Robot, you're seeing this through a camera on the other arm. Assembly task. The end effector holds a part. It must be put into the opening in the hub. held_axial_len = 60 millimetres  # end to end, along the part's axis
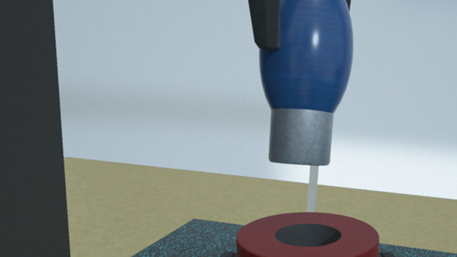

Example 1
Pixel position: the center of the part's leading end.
(299, 163)

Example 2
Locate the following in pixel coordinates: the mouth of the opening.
(308, 234)

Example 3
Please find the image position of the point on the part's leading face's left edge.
(269, 161)

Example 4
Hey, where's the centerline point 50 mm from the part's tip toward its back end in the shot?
(308, 21)

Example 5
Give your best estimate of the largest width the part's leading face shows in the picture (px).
59 px

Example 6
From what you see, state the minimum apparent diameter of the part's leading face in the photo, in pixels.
3 px

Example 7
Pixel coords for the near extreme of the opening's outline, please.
(308, 246)

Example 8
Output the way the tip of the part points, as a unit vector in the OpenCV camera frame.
[-0.07, 0.99, 0.09]

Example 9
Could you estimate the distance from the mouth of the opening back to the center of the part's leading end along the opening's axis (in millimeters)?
26 mm

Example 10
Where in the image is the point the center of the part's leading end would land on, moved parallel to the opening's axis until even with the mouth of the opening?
(299, 230)

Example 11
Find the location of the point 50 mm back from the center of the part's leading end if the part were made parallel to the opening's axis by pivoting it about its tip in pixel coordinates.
(298, 16)

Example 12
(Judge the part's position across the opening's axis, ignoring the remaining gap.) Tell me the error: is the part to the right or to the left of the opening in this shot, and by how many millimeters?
To the left, 3 millimeters

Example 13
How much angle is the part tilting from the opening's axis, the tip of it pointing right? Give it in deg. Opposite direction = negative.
-4

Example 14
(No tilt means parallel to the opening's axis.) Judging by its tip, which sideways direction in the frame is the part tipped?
Left

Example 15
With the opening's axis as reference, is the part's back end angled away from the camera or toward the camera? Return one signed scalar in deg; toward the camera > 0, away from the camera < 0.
-6

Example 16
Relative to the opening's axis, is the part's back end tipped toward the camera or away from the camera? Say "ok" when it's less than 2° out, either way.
Away

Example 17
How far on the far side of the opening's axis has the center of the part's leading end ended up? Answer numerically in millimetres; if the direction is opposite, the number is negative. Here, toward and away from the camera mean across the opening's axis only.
4

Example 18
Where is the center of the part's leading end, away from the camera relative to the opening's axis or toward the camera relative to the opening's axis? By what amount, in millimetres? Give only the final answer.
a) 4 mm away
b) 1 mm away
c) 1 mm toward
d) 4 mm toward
a

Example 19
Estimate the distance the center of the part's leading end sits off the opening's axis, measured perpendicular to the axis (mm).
5 mm
